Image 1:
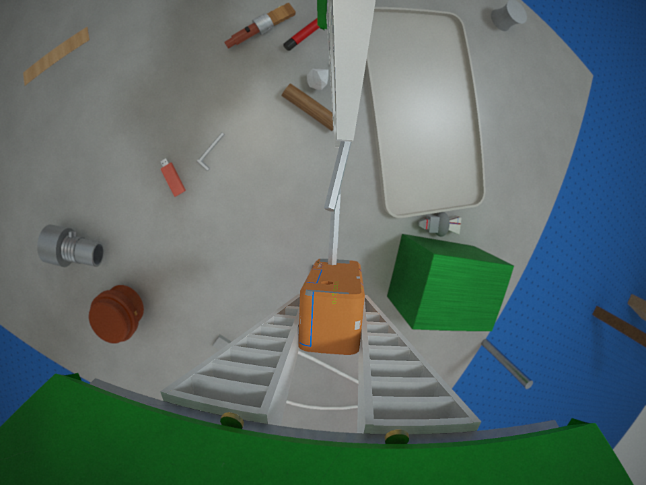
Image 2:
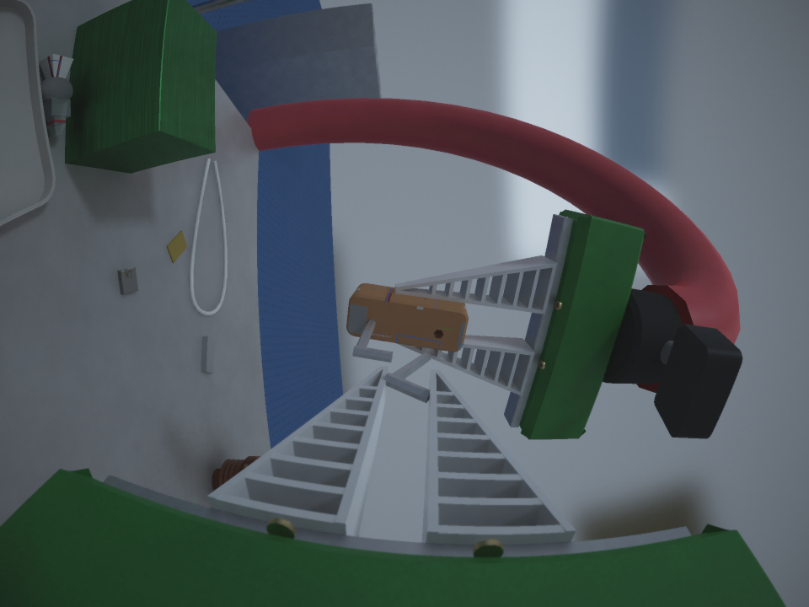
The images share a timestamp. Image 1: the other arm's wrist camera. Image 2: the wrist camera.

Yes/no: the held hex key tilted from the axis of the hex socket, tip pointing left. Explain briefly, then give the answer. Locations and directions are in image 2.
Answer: Tip at (426, 357)
30 mm back along its center line: (400, 375)
If it were straight, that would be at (424, 393)
The difference has a component of 24.2 px left
At about 2.92 px/mm, that's 24.2 / 2.92 = 8.3 mm
Its tail end leans asin(8.3 / 30) = 16° that way, so its tip points right
So: No
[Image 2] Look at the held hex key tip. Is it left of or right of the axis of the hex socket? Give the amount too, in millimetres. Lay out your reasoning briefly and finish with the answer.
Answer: Tip at (426, 357), hex socket at (438, 334)
Gap along the axis ≈ 25.6 mm
Pushed straight in, it lands at (427, 334)
Its miss has a component of 11.3 px left
Scale that way ≈ 2.12 px/mm
Offset = 11.3 / 2.12 = 5.3 mm
So: 5.3 mm left
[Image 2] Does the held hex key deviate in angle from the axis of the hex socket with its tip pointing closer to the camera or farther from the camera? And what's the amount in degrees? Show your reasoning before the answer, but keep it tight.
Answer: Tip at (426, 357)
30 mm back along its center line: (400, 375)
If it were straight, that would be at (424, 393)
The difference has a component of 15.9 px closer to the camera
At about 2.55 px/mm, that's 15.9 / 2.55 = 6.2 mm
Its tail end leans asin(6.2 / 30) = 12° that way, so its tip points farther from the camera
So: 12° farther
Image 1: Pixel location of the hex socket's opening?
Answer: (327, 282)
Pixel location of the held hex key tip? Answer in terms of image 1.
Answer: (329, 209)
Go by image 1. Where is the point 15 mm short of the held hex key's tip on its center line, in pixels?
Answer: (338, 172)
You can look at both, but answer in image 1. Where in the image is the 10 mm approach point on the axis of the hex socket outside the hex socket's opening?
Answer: (328, 255)
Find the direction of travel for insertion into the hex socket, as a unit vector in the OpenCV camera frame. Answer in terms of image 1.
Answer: [-0.05, 0.99, 0.15]
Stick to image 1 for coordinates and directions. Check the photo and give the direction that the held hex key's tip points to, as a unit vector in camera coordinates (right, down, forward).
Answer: [-0.24, 0.96, -0.15]
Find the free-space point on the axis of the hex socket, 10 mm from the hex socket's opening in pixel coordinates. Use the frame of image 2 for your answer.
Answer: (438, 342)
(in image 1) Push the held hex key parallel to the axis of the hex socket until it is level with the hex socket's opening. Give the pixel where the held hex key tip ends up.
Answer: (325, 278)
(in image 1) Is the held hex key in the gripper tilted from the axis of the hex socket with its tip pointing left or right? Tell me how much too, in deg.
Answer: 10° left
